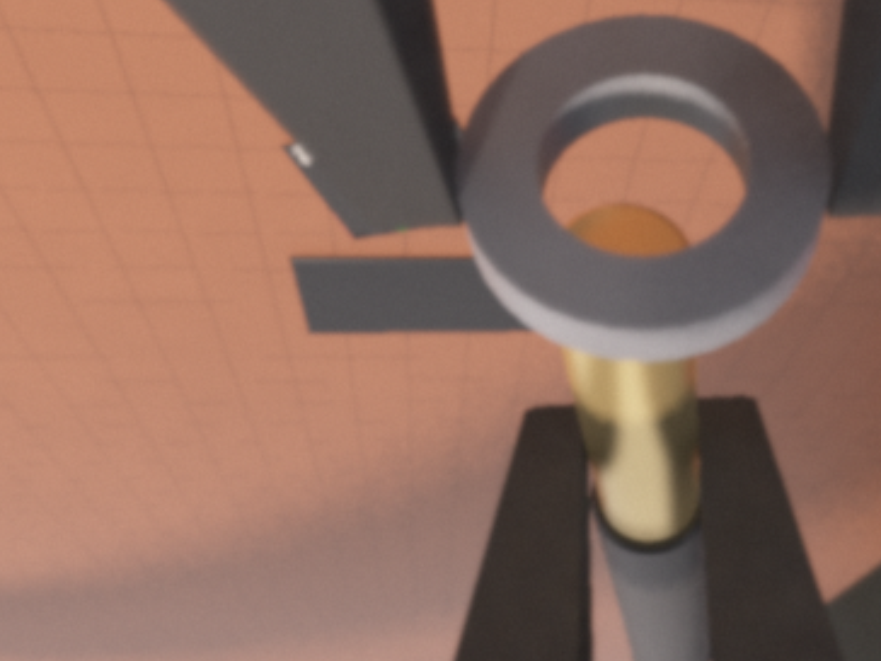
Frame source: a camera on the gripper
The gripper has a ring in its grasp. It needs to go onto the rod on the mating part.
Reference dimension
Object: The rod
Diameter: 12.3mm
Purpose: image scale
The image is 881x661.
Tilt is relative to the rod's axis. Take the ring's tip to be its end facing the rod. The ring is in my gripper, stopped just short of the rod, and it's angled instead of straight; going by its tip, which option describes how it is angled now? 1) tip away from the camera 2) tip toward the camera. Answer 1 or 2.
1
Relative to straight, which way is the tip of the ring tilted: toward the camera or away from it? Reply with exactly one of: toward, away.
away
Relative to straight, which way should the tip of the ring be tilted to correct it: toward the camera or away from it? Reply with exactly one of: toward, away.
toward
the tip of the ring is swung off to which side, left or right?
left
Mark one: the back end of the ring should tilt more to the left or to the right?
left
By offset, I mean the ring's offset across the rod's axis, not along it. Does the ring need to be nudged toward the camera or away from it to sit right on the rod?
Toward it
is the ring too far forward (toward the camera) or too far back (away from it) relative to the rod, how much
too far back, 3.7 mm
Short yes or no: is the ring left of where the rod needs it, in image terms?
No
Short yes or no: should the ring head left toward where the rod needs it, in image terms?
Yes
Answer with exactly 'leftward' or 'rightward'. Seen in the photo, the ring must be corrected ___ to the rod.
leftward
